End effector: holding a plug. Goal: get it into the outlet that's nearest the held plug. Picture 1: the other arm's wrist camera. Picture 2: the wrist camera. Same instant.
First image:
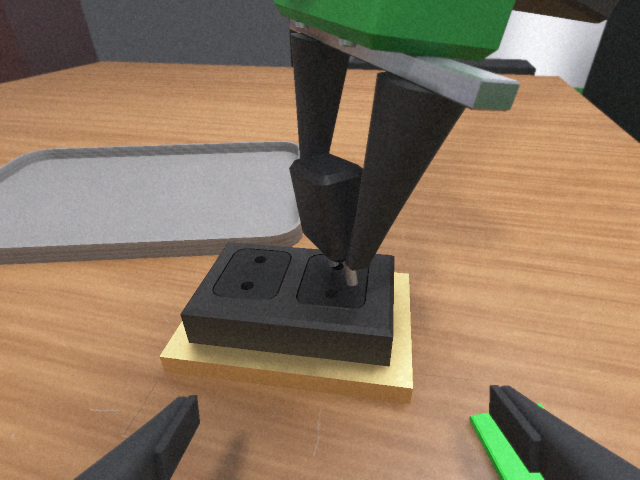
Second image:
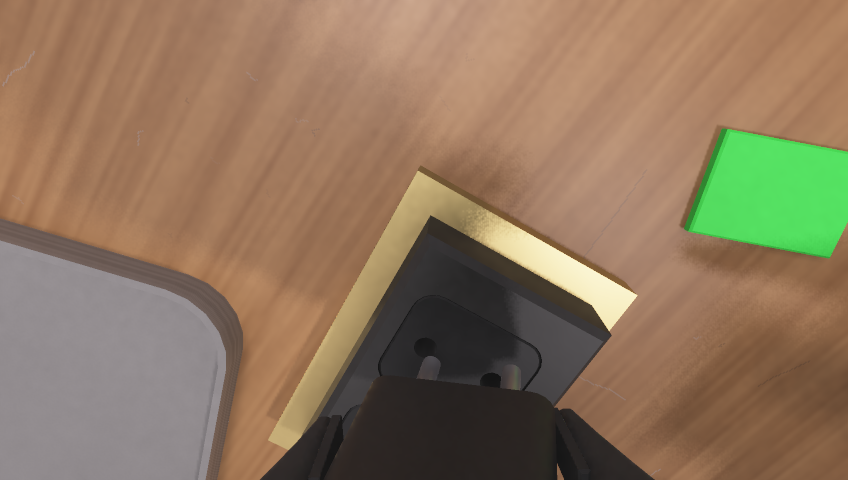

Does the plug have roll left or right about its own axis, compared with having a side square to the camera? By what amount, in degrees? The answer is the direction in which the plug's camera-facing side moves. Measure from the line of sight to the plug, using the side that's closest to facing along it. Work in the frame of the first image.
right, 20 degrees
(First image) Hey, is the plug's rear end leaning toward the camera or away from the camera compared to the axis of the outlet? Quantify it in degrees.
away, 7 degrees
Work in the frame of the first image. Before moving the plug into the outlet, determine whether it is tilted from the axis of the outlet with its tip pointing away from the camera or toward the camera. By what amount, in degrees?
toward, 7 degrees
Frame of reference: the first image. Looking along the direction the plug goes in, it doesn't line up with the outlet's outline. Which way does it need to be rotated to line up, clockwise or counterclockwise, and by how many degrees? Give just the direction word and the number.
clockwise 32
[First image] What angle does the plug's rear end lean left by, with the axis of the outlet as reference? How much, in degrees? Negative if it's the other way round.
+9
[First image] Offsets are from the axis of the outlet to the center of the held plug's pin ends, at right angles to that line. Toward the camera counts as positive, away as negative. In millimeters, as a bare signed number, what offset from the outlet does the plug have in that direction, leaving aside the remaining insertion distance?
1.7
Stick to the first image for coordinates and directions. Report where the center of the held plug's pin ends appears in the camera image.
(342, 274)
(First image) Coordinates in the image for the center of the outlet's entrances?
(334, 279)
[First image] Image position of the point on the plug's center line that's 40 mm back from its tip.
(327, 184)
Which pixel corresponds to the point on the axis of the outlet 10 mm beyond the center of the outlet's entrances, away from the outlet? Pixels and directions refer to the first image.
(334, 260)
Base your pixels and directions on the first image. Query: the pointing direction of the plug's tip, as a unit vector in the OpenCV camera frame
[0.16, 0.89, 0.43]
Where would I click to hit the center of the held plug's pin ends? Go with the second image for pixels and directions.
(471, 366)
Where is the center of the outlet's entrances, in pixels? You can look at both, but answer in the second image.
(458, 365)
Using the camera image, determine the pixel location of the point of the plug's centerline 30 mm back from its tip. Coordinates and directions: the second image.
(447, 473)
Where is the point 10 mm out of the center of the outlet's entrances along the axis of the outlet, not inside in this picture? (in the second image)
(459, 390)
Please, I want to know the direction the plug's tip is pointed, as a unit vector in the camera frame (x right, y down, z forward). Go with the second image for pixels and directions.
[0.24, -0.39, 0.89]
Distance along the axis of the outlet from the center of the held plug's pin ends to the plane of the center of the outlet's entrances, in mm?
4.2 mm
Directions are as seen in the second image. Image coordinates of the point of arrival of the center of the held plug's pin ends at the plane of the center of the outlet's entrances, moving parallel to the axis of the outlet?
(470, 356)
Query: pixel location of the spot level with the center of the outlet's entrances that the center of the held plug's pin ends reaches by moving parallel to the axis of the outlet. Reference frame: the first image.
(342, 281)
